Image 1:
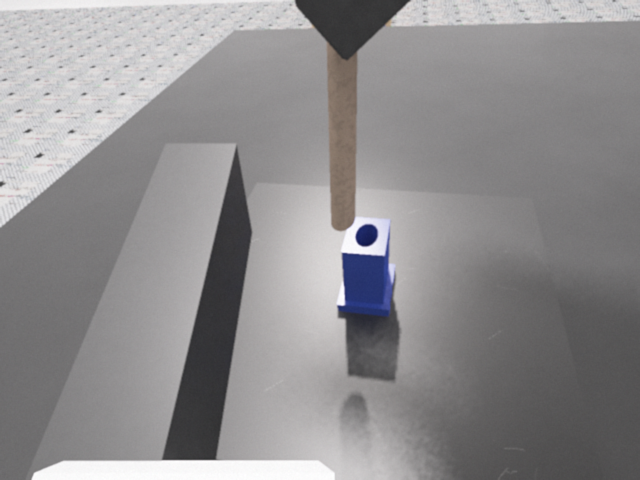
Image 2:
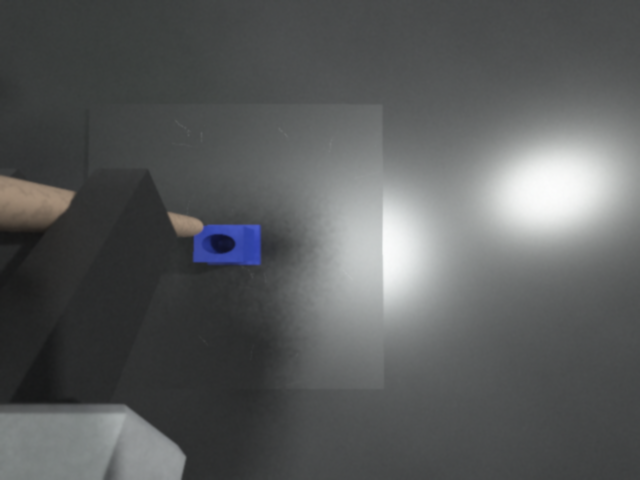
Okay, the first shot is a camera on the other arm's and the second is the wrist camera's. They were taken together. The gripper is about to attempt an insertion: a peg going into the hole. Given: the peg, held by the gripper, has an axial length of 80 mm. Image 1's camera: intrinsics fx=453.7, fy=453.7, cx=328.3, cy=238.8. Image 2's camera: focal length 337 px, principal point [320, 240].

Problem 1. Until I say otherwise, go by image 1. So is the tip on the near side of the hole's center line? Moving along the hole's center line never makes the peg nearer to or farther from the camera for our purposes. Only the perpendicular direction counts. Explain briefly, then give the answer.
Image 1: tip at [343, 219], hole at [366, 235]
Image 2: tip at [185, 226], hole at [218, 244]
Let g be the gap along the axis, d the offset away from image 1's camera, and s the offset to the right in image 1
s ≈ -6.9 mm
In image 1 it looks 4.4 mm out along the axis: 0.79 g + 0.62 d + 0.02 s = 4.4
In image 2 it looks 10.9 mm out along the axis: 0.29 g - 0.93 d - 0.21 s = 10.9
Solving: g = 11.0 mm, d = -6.7 mm
=> yes
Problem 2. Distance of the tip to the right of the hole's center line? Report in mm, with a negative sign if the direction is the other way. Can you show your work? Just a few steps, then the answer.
Tip at [343, 219], hole at [366, 235]
Gap along the axis ≈ 11.0 mm
Pushed straight in, it lands at [344, 249]
Its miss has a component of 22.4 px left
Scale that way ≈ 3.26 px/mm
Offset = 22.4 / 3.26 = 6.9 mm
=> -6.9
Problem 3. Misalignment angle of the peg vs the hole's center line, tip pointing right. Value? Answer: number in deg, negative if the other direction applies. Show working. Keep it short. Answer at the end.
Tip at [343, 219]
30 mm back along its center line: [342, 118]
If it were straight, that would be at [338, 121]
The difference has a component of 4.4 px right
At about 4.05 px/mm, that's 4.4 / 4.05 = 1.1 mm
Its rear end leans asin(1.1 / 30) = 2° that way, so its tip points left
=> -2
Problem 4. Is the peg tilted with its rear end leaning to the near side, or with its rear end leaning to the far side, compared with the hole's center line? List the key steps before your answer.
Tip at [343, 219]
30 mm back along its center line: [342, 118]
If it were straight, that would be at [338, 121]
The difference has a component of 2.7 px to the far side
At about 1.69 px/mm, that's 2.7 / 1.69 = 1.6 mm
Its rear end leans asin(1.6 / 30) = 3° that way, so its tip points to the near side
=> far side
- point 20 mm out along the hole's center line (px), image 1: [366, 179]
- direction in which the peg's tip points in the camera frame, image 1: [0.02, 0.81, 0.58]
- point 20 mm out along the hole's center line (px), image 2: [198, 242]
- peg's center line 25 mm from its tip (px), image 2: [152, 222]
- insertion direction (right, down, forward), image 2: [0.00, 0.03, 1.00]
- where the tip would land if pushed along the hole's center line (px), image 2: [197, 228]
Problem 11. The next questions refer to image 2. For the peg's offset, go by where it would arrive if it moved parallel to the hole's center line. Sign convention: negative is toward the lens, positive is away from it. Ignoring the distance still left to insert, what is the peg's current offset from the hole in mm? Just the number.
8.4
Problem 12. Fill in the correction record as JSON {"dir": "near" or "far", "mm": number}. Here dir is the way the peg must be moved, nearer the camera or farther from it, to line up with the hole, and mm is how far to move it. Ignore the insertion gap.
{"dir": "near", "mm": 8.4}
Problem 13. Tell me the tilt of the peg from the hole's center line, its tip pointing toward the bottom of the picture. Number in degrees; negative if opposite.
-1
